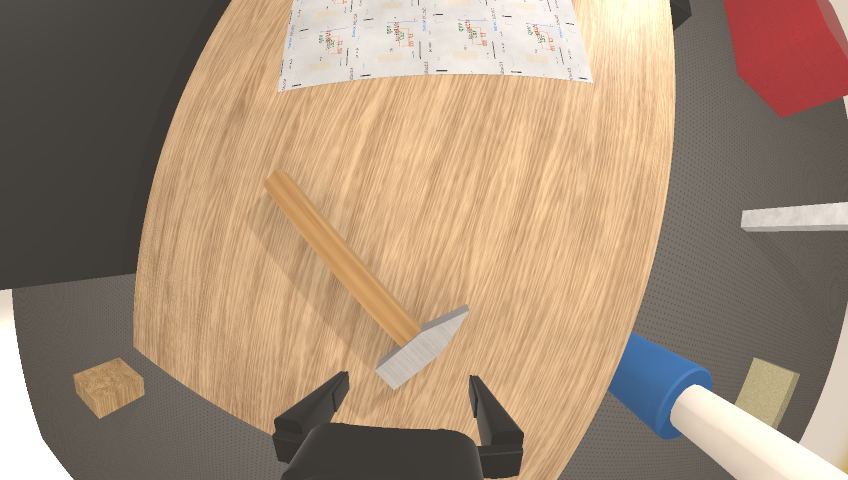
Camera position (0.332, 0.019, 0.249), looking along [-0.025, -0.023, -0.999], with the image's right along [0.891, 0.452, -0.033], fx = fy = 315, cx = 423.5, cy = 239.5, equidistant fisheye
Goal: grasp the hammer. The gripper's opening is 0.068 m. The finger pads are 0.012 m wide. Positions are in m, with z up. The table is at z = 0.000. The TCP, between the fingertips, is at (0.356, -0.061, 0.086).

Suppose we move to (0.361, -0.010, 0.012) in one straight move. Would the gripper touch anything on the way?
No.

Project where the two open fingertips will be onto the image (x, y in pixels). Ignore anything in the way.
(406, 287) and (495, 287)

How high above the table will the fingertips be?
0.012 m
